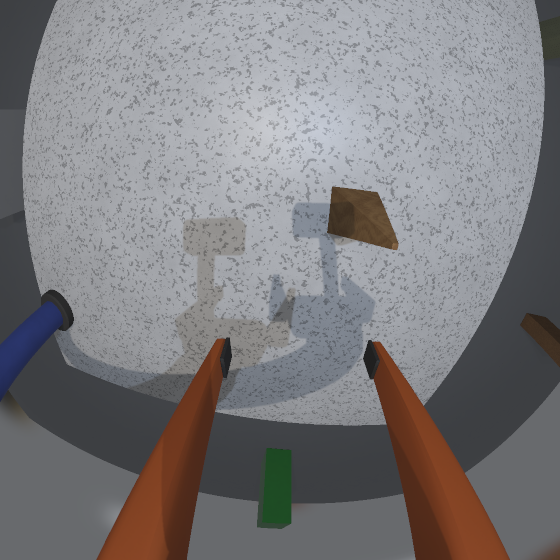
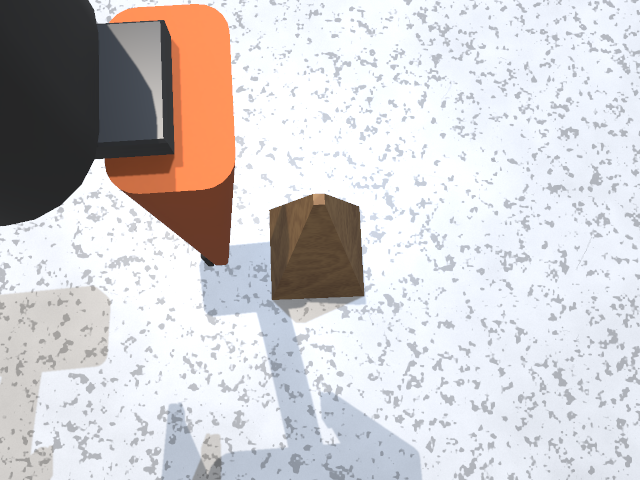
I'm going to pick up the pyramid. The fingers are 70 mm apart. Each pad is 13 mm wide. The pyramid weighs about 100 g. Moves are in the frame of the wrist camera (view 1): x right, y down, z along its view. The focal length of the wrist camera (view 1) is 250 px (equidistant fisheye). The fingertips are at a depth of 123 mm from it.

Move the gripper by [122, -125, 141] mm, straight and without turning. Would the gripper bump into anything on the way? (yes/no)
yes
